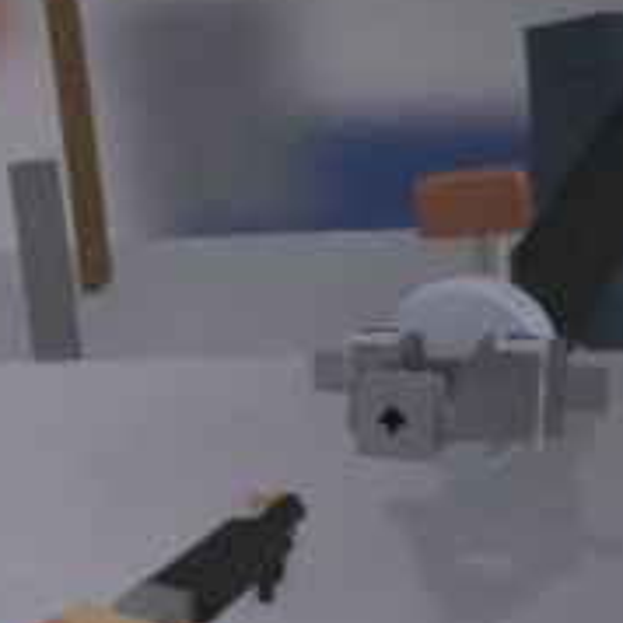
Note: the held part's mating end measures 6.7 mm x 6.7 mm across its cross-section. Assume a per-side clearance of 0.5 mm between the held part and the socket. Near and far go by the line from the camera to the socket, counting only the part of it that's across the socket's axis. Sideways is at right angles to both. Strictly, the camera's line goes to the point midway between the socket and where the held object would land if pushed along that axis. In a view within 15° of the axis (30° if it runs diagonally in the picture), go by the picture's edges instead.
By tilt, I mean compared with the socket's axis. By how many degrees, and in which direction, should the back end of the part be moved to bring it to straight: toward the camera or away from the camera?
3°, toward the camera
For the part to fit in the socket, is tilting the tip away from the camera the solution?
Yes
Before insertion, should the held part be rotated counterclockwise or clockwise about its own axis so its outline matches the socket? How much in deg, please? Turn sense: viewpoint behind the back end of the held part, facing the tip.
Can't tell exactly from this view: probably between 6 degrees clockwise and 30 degrees counterclockwise. I'd look again from closer, or from another side.
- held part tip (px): [295, 505]
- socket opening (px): [392, 419]
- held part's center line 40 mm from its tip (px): [188, 592]
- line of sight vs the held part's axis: 33 degrees
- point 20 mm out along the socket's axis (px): [367, 435]
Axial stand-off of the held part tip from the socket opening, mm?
Can't tell exactly at this size: about 47 to 71 mm. A closer look would settle it.
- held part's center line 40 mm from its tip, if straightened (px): [190, 573]
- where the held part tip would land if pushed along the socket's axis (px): [396, 434]
